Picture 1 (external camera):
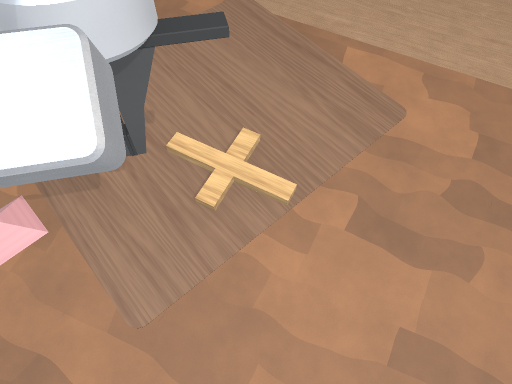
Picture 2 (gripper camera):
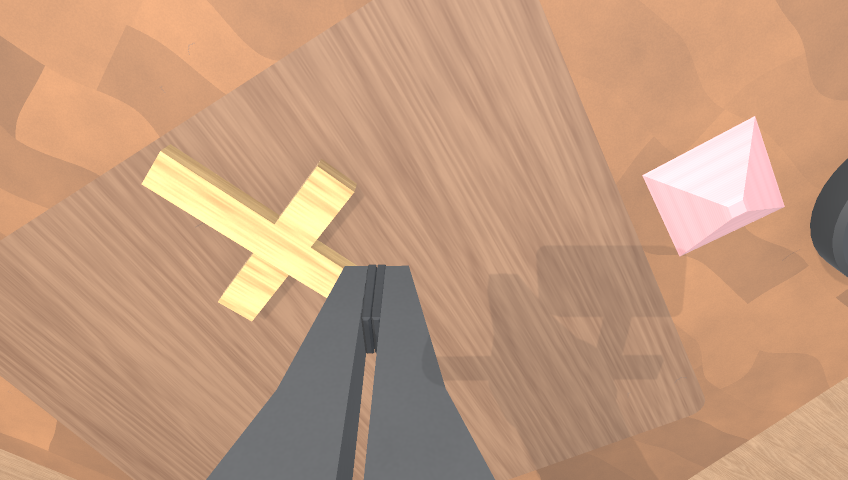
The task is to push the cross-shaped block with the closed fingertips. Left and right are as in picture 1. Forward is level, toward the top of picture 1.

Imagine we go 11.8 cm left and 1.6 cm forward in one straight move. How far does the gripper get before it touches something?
All the way
